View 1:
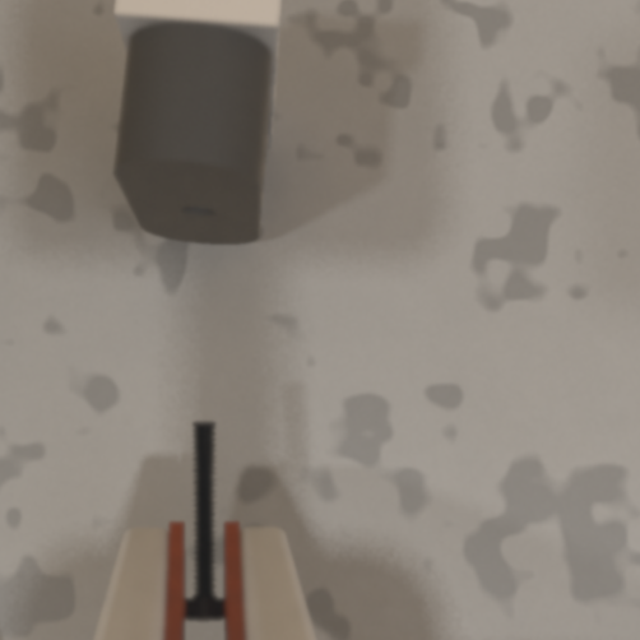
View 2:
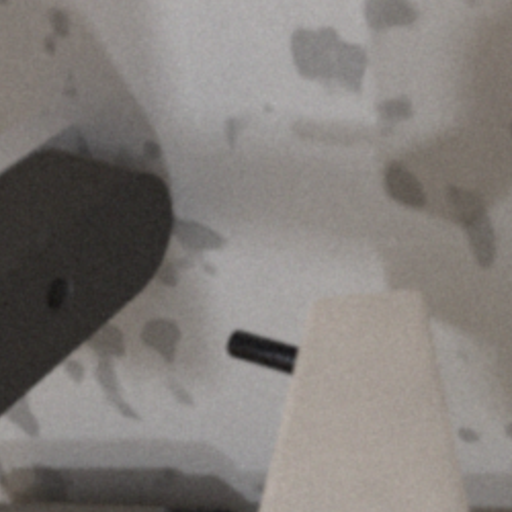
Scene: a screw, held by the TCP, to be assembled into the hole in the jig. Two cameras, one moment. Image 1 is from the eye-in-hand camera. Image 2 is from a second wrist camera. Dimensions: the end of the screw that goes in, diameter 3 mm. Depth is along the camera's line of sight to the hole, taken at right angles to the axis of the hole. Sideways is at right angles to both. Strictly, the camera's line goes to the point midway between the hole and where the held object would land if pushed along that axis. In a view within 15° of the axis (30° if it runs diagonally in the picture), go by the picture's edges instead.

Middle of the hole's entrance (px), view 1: (198, 211)
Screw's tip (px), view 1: (204, 422)
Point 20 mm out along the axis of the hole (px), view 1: (182, 368)
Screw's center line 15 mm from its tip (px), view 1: (204, 551)
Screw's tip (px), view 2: (234, 343)
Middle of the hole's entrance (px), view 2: (60, 294)
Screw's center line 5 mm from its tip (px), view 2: (272, 354)
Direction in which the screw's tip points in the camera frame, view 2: [-0.84, -0.09, 0.54]
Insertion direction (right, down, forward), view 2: [-0.89, -0.15, 0.43]
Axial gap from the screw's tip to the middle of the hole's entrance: 26 mm
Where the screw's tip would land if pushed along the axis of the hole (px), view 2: (40, 282)
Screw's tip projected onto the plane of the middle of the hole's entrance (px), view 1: (224, 209)

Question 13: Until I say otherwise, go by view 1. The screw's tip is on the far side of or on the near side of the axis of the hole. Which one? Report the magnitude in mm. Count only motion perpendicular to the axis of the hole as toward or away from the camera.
3 mm to the near side

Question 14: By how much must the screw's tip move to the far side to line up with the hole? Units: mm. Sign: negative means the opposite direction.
3

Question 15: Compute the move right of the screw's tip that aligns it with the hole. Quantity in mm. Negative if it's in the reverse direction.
-3

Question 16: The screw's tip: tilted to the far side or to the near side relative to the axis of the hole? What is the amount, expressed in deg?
6° to the far side

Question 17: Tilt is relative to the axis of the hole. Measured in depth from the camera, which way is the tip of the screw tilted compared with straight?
Away from the camera

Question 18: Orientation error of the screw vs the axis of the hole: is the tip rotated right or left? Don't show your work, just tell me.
Left

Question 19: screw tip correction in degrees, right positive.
6

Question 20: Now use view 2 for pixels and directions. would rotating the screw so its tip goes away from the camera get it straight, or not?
no

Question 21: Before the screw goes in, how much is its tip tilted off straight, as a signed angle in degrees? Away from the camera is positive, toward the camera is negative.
+8°
